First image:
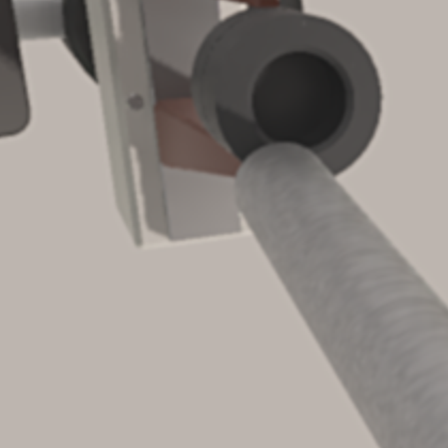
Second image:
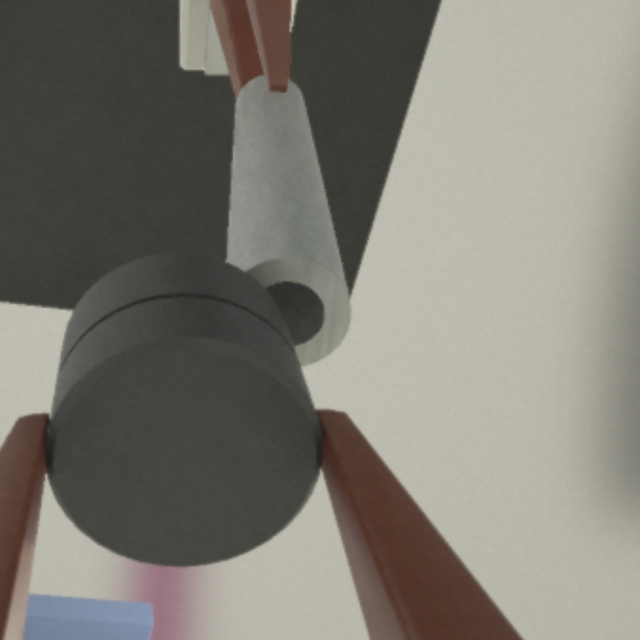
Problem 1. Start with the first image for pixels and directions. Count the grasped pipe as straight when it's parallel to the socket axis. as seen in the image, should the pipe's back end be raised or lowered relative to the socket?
it should be raised.
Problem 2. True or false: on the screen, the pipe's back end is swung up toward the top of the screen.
False
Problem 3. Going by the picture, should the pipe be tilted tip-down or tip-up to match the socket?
tip-down
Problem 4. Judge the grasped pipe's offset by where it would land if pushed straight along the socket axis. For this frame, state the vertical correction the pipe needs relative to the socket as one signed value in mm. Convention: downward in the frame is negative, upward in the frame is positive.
+15.6 mm
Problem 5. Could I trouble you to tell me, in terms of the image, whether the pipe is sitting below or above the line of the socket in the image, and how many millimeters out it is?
Below, 15.6 mm
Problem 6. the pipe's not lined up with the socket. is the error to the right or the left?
to the left
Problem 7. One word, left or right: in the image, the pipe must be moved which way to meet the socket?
right
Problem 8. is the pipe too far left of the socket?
yes
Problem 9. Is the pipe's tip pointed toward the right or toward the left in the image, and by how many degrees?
Toward the right, 2°
